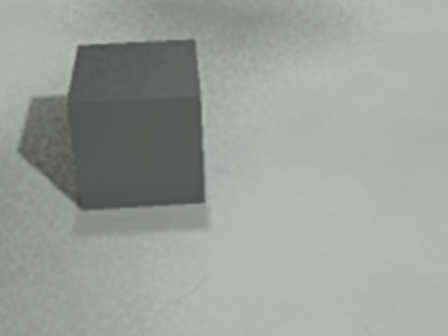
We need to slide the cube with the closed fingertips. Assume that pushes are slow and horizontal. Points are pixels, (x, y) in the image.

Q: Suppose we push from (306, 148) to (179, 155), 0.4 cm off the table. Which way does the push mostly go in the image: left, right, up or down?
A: left

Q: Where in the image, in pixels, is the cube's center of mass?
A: (140, 122)

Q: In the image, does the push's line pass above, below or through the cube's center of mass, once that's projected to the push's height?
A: Through it

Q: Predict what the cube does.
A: It slides along with almost no turn.
